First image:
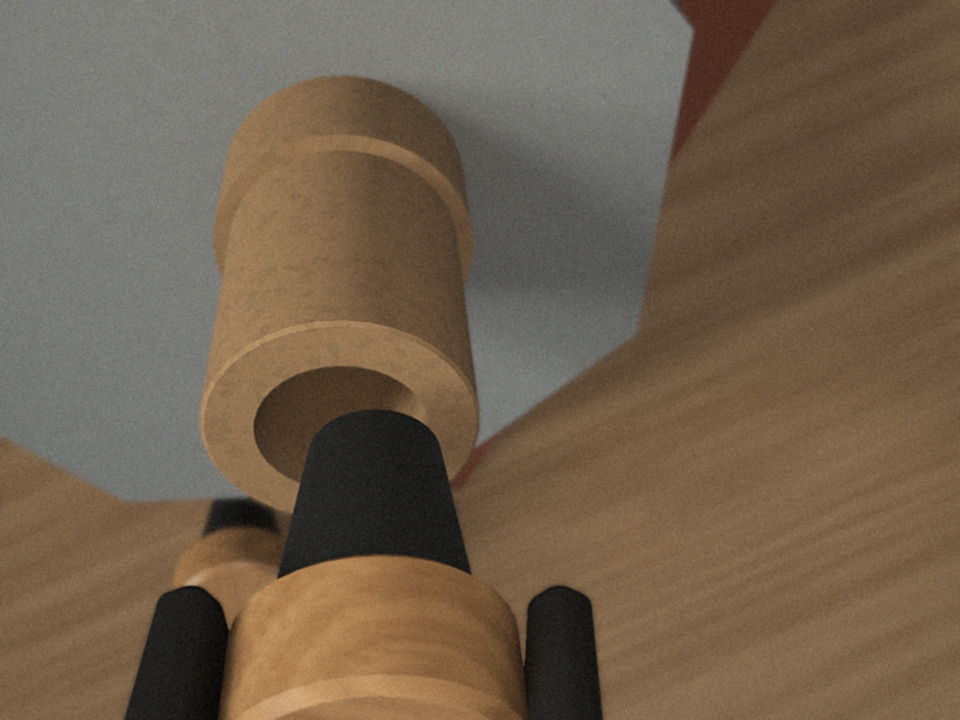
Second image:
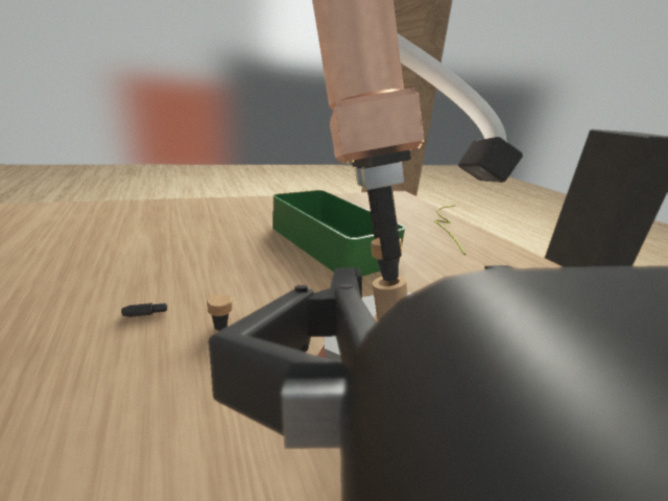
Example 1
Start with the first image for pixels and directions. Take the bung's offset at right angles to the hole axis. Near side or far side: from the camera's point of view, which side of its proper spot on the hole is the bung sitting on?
Near side
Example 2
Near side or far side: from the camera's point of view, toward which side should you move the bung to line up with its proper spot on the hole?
Far side
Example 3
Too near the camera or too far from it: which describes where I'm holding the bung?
Too near the camera.
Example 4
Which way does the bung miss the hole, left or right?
right
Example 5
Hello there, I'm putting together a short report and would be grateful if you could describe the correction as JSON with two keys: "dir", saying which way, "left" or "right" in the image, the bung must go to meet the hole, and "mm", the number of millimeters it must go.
{"dir": "left", "mm": 3}
